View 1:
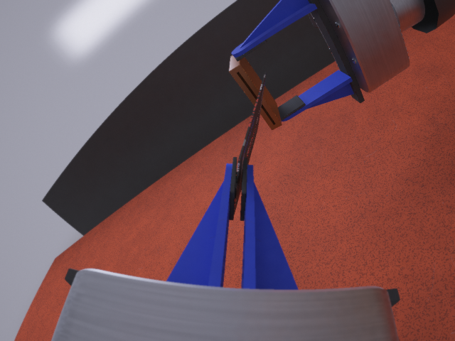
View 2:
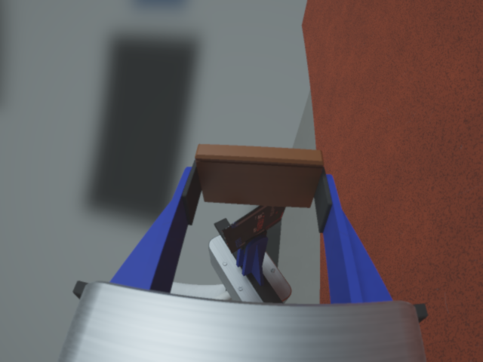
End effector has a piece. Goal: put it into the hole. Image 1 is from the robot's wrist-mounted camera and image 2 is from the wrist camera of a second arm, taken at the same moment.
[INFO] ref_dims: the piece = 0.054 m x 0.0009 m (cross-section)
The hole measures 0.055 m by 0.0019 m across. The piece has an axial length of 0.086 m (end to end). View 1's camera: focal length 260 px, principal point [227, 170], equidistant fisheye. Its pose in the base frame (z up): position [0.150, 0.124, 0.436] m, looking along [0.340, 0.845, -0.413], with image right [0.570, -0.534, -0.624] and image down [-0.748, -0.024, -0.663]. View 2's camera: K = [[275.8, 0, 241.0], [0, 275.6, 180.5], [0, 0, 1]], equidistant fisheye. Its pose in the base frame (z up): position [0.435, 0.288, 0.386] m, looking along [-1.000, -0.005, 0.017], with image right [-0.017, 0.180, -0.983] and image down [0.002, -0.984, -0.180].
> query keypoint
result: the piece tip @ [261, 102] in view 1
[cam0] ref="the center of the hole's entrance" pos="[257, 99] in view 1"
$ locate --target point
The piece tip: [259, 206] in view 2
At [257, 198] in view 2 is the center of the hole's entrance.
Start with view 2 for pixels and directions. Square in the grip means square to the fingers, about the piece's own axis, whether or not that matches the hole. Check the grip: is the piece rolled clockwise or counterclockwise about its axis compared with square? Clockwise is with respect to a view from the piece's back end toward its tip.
Clockwise

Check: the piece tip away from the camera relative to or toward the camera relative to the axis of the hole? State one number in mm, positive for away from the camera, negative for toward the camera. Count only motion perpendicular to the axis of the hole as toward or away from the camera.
-2.5

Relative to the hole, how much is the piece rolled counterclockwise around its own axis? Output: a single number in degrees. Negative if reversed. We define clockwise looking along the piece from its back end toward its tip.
-39

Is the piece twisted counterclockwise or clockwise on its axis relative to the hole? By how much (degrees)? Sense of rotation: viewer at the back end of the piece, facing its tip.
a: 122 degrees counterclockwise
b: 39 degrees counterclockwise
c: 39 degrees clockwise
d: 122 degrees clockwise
c

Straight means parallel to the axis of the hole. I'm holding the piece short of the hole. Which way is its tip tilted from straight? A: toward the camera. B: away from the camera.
A

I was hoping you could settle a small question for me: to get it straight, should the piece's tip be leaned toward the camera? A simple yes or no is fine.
No
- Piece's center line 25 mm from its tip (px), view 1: [255, 122]
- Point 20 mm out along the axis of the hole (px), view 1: [258, 112]
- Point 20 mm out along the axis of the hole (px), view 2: [256, 216]
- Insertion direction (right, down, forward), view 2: [-0.02, -0.63, -0.78]
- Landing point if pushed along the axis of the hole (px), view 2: [259, 202]
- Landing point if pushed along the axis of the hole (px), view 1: [261, 99]

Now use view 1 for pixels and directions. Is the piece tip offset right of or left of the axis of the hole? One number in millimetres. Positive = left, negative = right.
-2.9

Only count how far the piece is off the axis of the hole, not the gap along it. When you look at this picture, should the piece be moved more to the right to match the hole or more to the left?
left
